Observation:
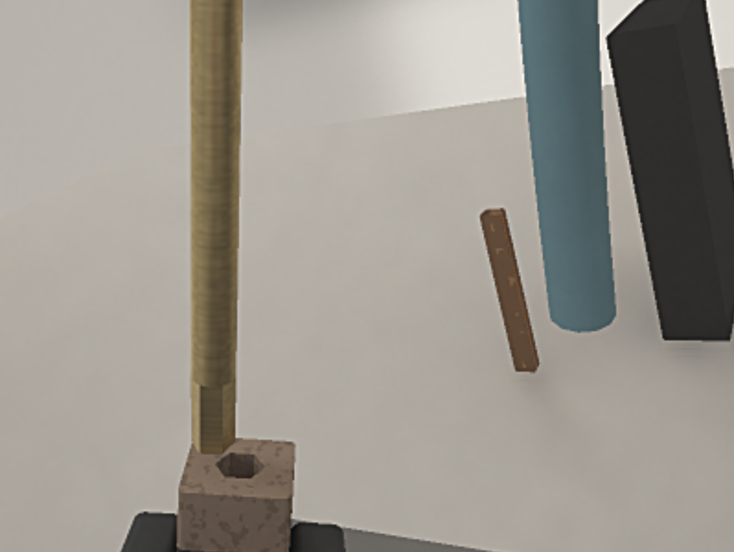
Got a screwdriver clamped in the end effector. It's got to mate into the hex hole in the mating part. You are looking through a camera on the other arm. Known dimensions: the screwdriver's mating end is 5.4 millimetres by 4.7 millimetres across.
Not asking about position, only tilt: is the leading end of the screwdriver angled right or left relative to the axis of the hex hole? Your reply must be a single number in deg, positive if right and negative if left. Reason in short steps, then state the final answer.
Leading end at (213, 443)
50 mm back along its center line: (216, 44)
If it were straight, that would be at (227, 35)
The difference has a component of 9.2 px left
At about 9.31 px/mm, that's 9.2 / 9.31 = 1.0 mm
Its back end leans asin(1.0 / 50) = 1° that way, so its leading end points right
=> 1
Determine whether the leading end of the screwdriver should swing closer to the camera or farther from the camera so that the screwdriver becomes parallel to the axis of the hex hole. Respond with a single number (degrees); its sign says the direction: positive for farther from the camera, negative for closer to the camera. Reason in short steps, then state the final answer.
If it were straight, the screwdriver would be seen about 59° from end-on
It's seen about 52° from end-on
Its back end leans 59 - 52 = 7° closer to the camera, so its leading end points farther from the camera
=> -7
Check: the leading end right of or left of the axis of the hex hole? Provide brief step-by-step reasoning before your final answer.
Leading end at (213, 443), hex hole at (239, 465)
Gap along the axis ≈ 2.7 mm
Pushed straight in, it lands at (212, 462)
Its miss has a component of 27.7 px left
Scale that way ≈ 8.13 px/mm
Offset = 27.7 / 8.13 = 3.4 mm
=> left
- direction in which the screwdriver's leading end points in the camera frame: [-0.04, 0.95, 0.32]
